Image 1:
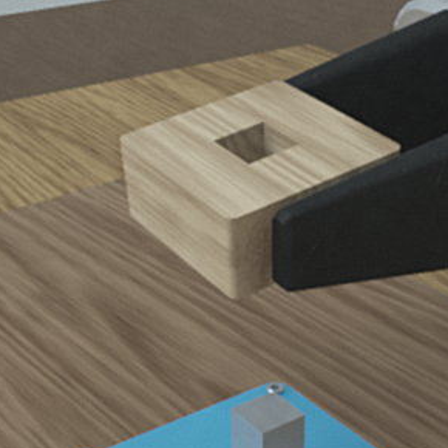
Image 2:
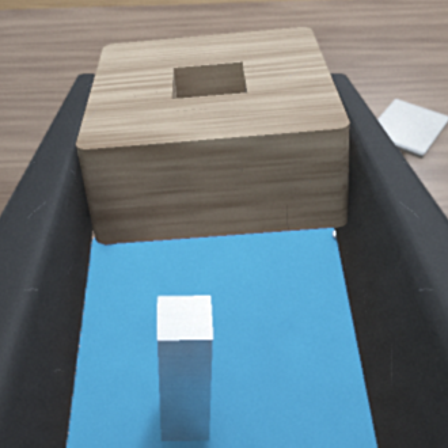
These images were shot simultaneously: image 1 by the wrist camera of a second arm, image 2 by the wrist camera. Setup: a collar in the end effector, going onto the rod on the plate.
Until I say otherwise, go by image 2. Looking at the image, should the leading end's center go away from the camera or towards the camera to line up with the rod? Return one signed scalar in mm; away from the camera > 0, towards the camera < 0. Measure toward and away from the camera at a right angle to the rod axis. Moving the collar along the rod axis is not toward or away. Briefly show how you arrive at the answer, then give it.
Image 2: leading end at [216, 168], rod at [184, 317]
Image 1: leading end at [259, 220], rod at [268, 411]
Let g be the gap along the axis, d the offset away from image 2's camera, and s the offset to the right in image 2
s ≈ 6.2 mm
In image 2 it looks 26.9 mm out along the axis: 0.63 g + 0.77 d - 0.02 s = 26.9
In image 1 it looks 40.6 mm out along the axis: 0.82 g - 0.32 d + 0.47 s = 40.6
Solving: g = 45.2 mm, d = -1.9 mm
Answer: 1.9

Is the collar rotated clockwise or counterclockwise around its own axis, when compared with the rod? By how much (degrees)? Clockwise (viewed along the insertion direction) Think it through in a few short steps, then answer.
Across its leading end, its midline runs from [107, 177] to [328, 159]
Matched to the rod, that would run from [106, 178] to [327, 158]
So it's rolled about 1° clockwise
Answer: 1° clockwise

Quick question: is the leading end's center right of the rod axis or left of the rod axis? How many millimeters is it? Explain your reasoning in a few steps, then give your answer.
Leading end at [216, 168], rod at [184, 317]
Gap along the axis ≈ 45.0 mm
Pushed straight on, it lands at [211, 325]
Its miss has a component of 27.4 px right
Scale that way ≈ 4.44 px/mm
Offset = 27.4 / 4.44 = 6.2 mm
Answer: 6.2 mm right

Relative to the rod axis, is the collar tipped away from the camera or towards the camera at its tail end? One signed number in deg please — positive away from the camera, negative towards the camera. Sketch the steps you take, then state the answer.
Leading end at [216, 168]
10 mm back along its center line: [212, 121]
If it were straight, that would be at [218, 125]
The difference has a component of 3.6 px away from the camera
At about 3.21 px/mm, that's 3.6 / 3.21 = 1.1 mm
Its tail end leans asin(1.1 / 10) = 6° that way, so its leading end points towards the camera
Answer: 6
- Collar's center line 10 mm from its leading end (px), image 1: [258, 179]
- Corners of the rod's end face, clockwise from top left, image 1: [231, 408], [273, 391], [305, 414], [262, 433]
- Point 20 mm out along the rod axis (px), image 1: [268, 336]
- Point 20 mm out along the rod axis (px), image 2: [184, 254]
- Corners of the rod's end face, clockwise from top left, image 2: [157, 296], [210, 296], [212, 339], [157, 340]
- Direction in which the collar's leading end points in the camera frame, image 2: [0.10, 0.87, 0.48]
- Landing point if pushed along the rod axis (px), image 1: [260, 396]

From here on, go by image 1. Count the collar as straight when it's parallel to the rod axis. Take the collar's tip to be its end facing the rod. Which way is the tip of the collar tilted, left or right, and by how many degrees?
Right, 2 degrees

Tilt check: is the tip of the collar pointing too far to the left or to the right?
right
